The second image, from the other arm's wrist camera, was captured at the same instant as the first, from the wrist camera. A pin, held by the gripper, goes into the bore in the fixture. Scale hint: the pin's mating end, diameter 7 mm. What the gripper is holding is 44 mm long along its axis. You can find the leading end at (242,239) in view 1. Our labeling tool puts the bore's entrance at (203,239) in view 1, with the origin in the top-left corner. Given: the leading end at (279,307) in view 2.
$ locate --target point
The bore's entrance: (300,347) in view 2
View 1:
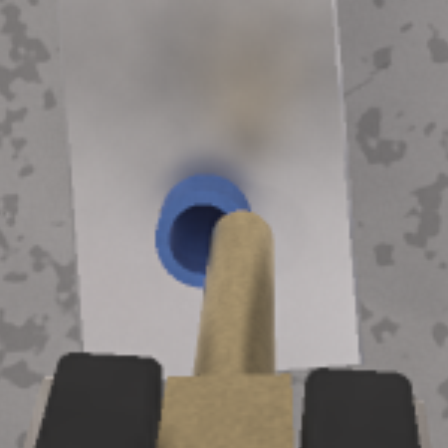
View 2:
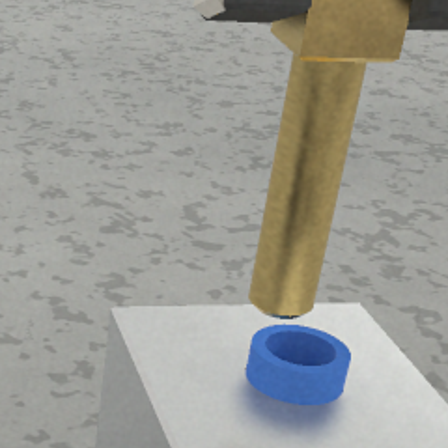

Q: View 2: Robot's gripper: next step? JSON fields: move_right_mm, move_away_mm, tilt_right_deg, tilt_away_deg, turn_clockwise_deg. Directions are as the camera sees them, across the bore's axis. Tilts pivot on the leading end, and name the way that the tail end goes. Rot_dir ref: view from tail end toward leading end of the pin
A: {"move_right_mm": 3.2, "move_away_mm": 5.3, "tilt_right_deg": 0, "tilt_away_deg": 0, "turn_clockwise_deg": 0}
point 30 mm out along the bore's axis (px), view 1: (174,429)
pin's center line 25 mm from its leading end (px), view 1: (232,402)
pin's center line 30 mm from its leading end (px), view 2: (335,32)
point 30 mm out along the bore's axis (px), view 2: (355,96)
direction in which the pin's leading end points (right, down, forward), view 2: [-0.04, 0.87, 0.50]
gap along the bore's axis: 7 mm
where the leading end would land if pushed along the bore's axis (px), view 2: (267,364)
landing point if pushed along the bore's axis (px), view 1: (244,206)

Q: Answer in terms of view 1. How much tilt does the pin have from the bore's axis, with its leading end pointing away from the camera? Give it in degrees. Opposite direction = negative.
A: 0

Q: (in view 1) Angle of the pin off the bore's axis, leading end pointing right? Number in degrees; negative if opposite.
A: 0
